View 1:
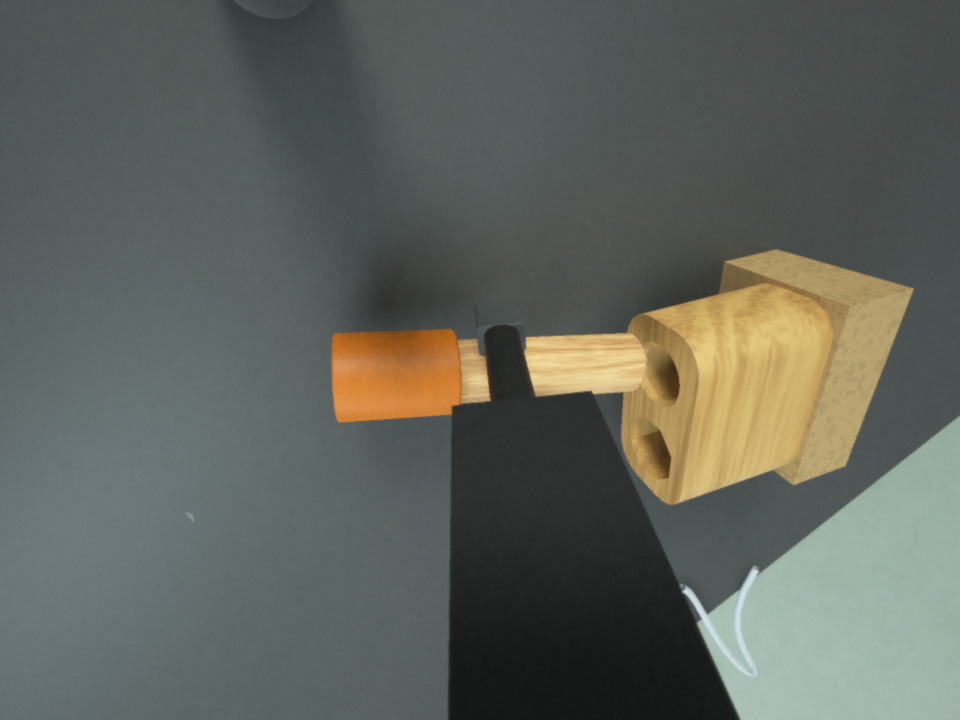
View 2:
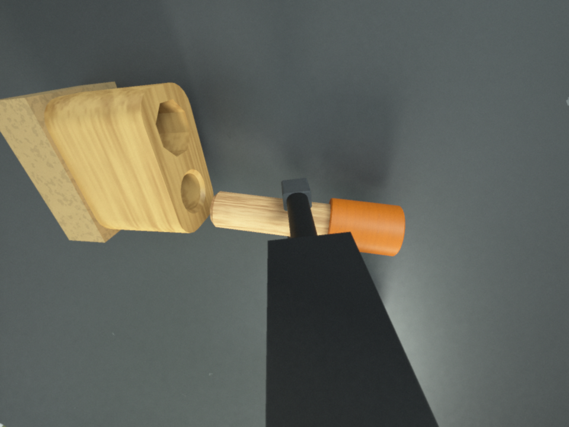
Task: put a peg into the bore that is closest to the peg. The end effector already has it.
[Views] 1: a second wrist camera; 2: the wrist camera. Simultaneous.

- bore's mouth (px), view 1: x=656, y=374
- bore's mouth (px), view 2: x=194, y=191
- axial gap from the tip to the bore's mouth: 10 mm
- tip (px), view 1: x=634, y=362
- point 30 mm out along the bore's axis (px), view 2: x=251, y=192
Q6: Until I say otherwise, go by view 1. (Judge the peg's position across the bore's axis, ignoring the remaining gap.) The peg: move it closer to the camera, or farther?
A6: Farther
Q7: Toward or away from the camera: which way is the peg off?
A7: Toward the camera
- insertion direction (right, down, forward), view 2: [-0.97, -0.03, 0.25]
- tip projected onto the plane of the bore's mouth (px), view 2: x=196, y=208
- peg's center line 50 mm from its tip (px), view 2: x=317, y=221
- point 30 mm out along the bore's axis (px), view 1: x=571, y=398
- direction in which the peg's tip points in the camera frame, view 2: [-0.99, -0.12, 0.08]
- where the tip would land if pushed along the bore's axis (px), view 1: x=663, y=354
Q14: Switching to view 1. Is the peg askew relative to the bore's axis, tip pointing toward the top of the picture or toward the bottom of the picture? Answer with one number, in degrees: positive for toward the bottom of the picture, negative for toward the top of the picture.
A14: 11
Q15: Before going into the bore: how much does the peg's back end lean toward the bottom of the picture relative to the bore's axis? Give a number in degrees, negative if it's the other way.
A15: -11
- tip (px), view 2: x=214, y=208
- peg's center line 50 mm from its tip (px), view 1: x=471, y=370
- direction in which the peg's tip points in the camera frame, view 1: [0.98, -0.05, 0.20]
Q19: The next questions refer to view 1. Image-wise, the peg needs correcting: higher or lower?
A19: Lower
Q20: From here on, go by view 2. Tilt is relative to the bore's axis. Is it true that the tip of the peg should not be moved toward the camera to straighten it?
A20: Yes
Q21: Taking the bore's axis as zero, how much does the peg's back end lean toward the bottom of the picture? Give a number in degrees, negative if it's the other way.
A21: 6
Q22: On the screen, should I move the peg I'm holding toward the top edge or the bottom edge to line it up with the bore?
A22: top
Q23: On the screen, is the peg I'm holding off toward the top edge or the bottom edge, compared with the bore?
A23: bottom
